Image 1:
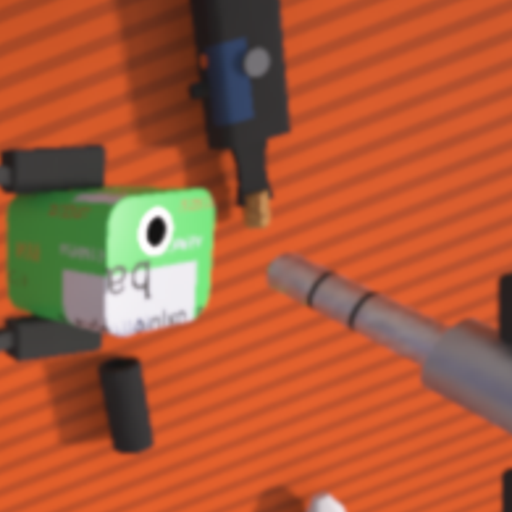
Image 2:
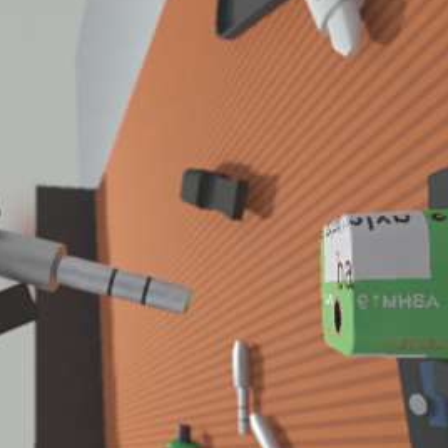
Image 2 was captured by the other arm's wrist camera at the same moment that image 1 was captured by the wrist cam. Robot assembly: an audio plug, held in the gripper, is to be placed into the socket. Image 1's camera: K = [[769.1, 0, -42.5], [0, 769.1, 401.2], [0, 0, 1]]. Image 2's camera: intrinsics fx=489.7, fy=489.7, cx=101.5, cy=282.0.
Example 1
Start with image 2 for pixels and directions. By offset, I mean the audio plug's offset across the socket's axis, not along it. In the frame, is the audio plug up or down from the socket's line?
It's up from the line in the frame.
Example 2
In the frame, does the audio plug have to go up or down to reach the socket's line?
It has to go down in the frame.
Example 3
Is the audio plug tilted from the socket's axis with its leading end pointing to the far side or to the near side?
Far side
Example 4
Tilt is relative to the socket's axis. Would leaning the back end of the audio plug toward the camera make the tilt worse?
Yes
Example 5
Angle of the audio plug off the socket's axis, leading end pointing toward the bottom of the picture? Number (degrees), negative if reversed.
15
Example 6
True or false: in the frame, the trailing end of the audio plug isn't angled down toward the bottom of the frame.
True
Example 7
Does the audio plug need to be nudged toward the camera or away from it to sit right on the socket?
Away from it
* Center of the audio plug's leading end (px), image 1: (276,267)
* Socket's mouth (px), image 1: (156,231)
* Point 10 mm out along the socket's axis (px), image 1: (197,235)
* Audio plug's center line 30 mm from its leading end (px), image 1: (449,353)
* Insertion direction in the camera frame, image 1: [-0.55, -0.25, 0.80]
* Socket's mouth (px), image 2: (337,316)
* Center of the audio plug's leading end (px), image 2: (190,302)
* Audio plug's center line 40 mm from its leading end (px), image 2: (16,257)
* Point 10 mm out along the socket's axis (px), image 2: (285,316)
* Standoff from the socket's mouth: 29.2 mm
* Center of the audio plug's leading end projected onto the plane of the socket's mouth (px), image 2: (340,300)
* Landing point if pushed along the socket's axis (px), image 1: (144,250)
